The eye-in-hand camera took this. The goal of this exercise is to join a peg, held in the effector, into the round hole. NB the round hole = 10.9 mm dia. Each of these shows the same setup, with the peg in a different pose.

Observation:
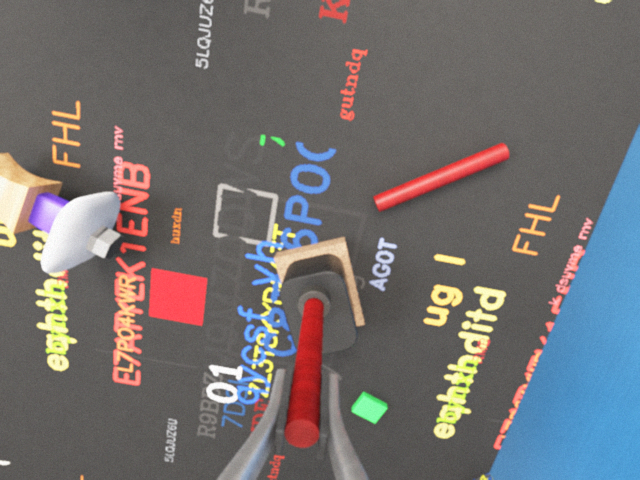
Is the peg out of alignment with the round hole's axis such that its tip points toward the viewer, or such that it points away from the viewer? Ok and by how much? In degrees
0°

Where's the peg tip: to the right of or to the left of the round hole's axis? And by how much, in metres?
0.0000 m

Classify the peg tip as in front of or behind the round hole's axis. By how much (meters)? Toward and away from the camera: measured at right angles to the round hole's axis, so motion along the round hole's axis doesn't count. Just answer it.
0.0000 m

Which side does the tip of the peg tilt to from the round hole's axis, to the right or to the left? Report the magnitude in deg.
0°
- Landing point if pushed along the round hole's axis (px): (314, 306)
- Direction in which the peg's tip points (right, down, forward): [0.03, -0.27, 0.96]

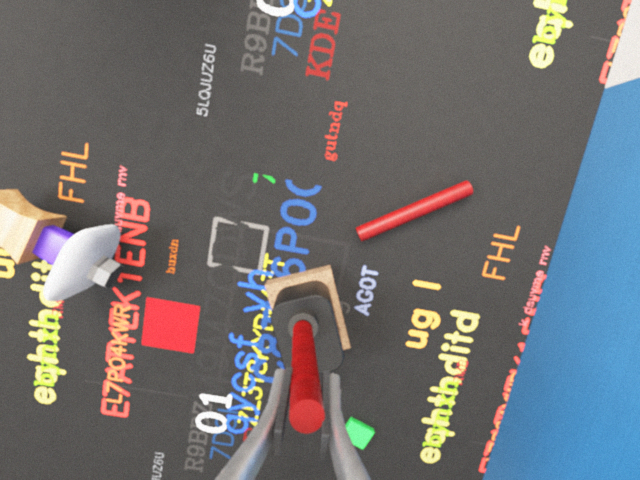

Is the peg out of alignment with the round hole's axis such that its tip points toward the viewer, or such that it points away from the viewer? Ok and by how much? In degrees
Away, 7°

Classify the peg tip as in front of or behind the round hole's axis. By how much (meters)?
In front, 0.0046 m

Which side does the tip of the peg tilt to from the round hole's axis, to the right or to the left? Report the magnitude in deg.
Left, 2°
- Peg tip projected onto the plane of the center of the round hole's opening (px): (303, 320)
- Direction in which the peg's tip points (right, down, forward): [-0.07, -0.05, 1.00]

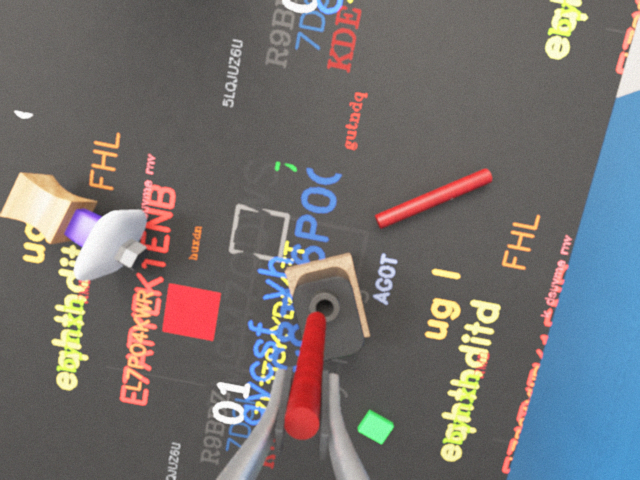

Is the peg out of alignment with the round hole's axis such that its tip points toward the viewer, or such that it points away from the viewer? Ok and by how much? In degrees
Toward, 1°

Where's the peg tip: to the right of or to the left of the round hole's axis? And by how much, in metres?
Left, 0.0044 m

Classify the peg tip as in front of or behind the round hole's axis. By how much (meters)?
Behind, 0.0025 m

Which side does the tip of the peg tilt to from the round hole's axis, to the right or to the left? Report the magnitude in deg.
Right, 2°
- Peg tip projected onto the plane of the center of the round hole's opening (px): (317, 312)
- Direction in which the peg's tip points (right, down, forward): [0.05, -0.14, 0.99]
